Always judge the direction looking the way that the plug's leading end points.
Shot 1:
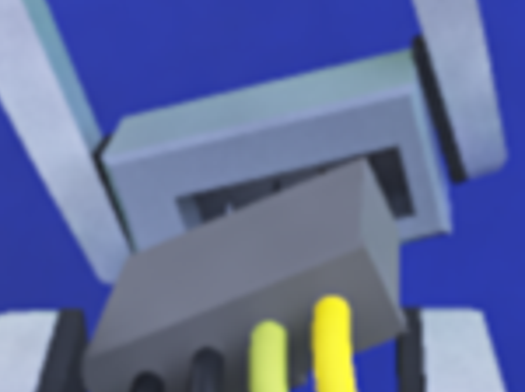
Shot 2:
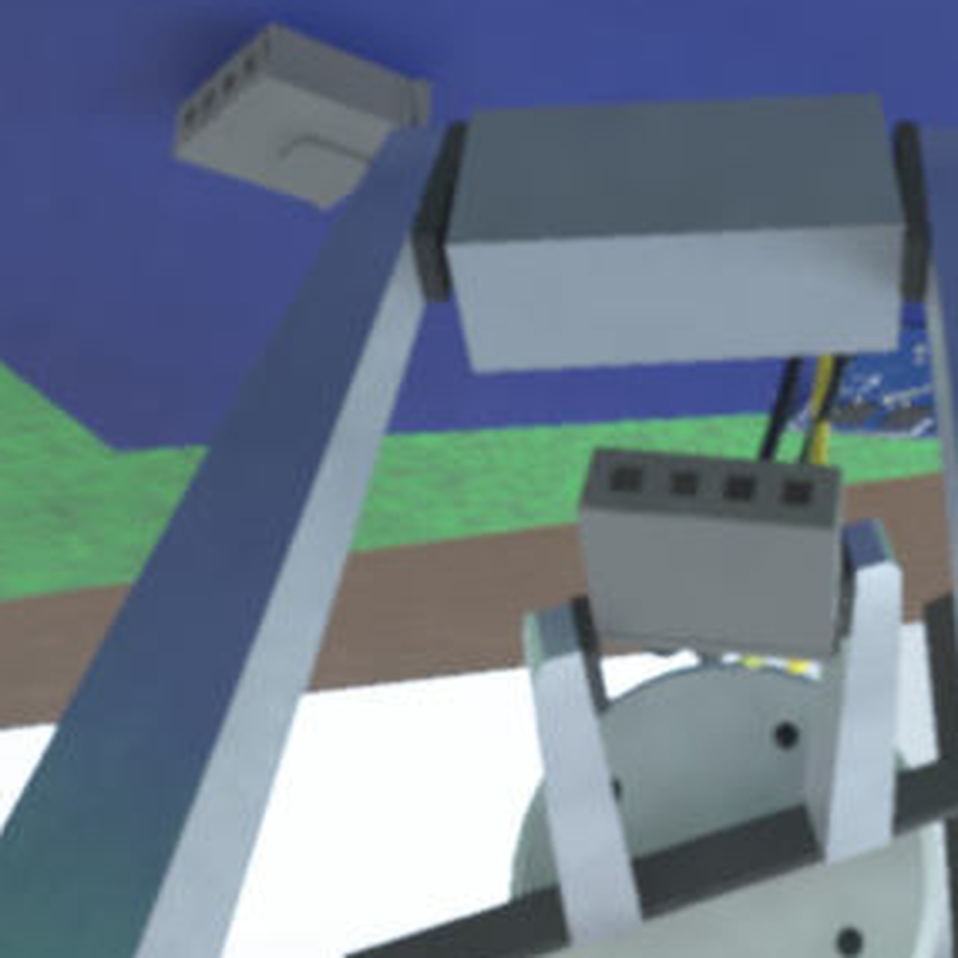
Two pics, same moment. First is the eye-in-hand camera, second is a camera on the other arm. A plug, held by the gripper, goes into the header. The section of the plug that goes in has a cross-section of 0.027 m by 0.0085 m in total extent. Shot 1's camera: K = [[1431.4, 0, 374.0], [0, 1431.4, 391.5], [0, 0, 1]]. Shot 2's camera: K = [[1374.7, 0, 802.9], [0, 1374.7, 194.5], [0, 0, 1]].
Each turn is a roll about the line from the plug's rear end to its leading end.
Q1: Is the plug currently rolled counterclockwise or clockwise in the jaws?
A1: Counterclockwise
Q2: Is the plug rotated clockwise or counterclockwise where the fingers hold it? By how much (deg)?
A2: Counterclockwise, 24°
